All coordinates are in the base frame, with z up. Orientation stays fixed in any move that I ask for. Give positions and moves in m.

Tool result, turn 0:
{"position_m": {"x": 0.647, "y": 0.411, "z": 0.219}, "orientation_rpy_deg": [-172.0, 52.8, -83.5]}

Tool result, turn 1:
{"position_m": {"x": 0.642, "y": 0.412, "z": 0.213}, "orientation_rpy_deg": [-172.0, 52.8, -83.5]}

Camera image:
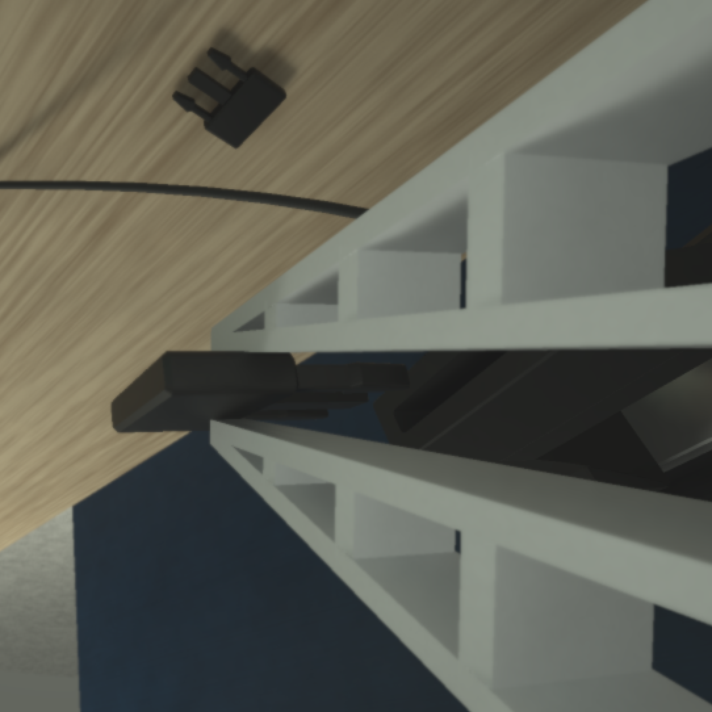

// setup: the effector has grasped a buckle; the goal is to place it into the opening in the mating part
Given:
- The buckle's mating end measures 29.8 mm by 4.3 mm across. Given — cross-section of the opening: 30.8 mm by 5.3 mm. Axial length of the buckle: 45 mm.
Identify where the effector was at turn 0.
{"x": 0.647, "y": 0.411, "z": 0.219}
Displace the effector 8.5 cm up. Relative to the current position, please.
{"x": 0.000, "y": 0.000, "z": 0.085}
